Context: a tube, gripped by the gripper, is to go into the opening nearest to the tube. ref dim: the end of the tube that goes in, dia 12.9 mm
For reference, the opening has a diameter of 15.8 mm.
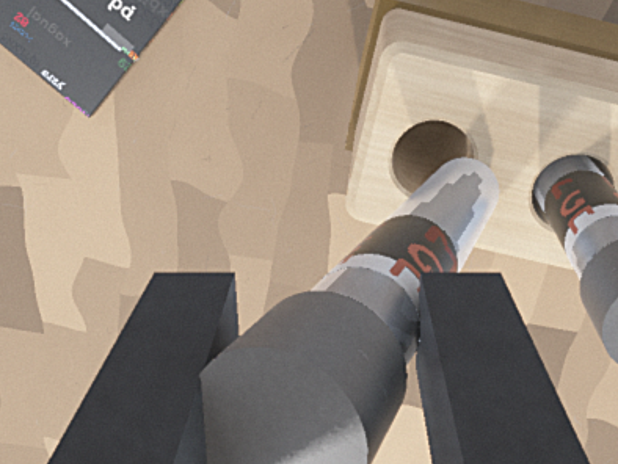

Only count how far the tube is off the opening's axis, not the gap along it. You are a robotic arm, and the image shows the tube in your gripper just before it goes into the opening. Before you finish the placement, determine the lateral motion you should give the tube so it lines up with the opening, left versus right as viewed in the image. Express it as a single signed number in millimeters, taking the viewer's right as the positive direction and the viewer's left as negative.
-5 mm
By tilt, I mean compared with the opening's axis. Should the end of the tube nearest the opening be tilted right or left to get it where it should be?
left
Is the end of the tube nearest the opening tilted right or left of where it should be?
right
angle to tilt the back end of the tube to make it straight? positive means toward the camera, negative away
-11°
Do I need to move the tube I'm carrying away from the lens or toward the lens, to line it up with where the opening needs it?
I need to move it toward the lens.
